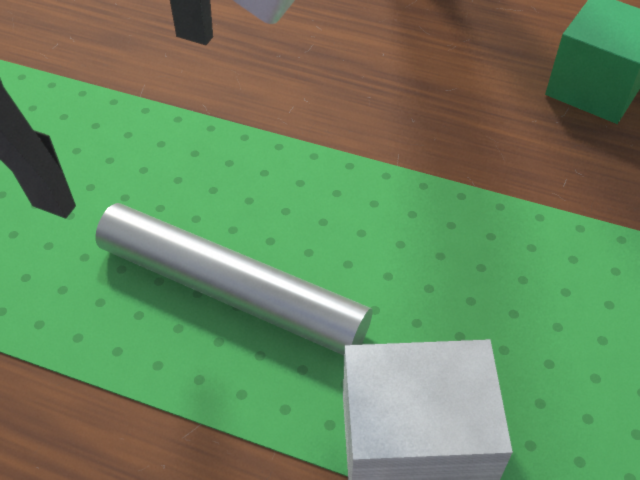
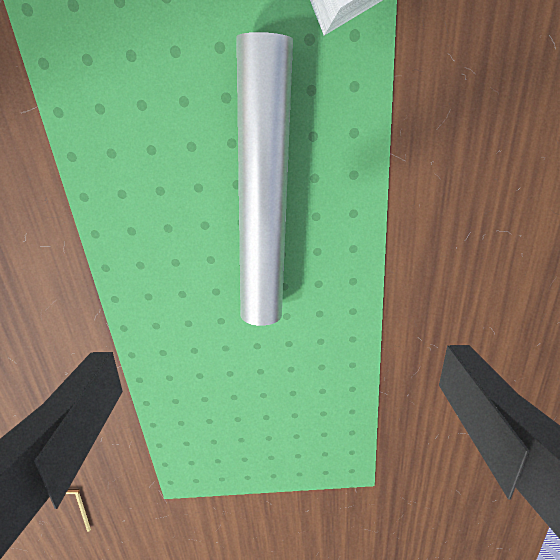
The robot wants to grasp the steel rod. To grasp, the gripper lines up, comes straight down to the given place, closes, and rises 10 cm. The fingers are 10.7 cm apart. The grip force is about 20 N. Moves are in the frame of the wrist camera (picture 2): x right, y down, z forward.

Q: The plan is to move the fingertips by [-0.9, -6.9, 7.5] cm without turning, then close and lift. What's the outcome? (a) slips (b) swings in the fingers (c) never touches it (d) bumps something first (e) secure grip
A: c

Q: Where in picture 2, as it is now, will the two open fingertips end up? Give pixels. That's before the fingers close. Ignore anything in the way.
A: [164, 207] and [362, 203]
